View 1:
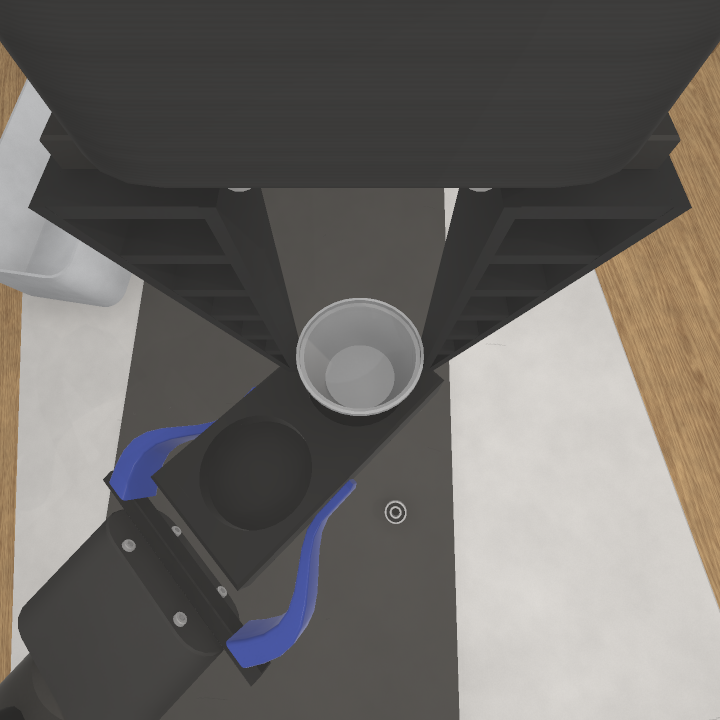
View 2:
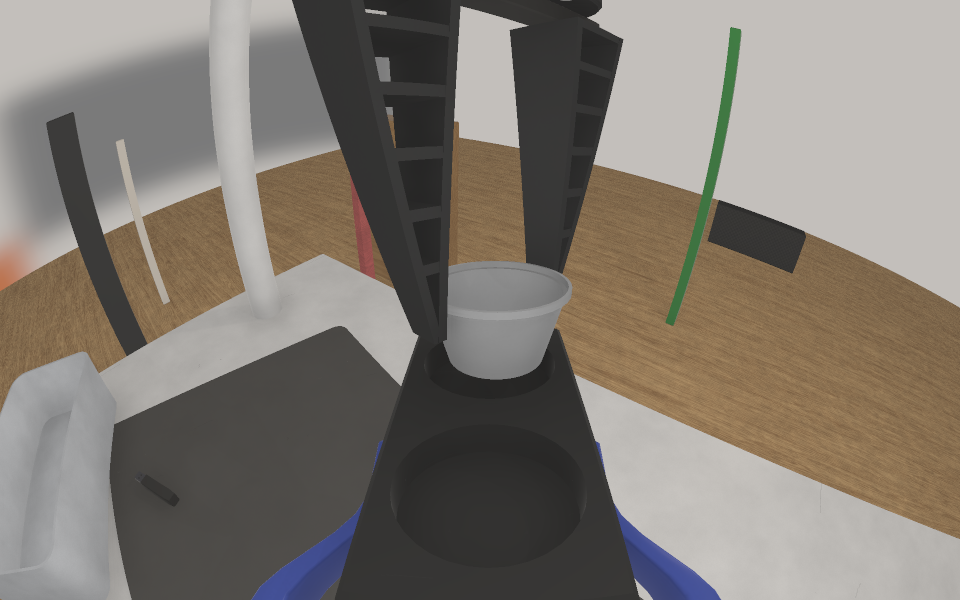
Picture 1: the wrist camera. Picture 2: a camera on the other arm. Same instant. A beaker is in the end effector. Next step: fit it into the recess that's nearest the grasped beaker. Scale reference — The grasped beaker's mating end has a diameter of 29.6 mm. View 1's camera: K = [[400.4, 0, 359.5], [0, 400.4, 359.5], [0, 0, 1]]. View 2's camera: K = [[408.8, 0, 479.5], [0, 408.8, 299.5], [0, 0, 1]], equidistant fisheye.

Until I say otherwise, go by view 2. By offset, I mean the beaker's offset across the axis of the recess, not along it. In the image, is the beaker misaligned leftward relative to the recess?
No
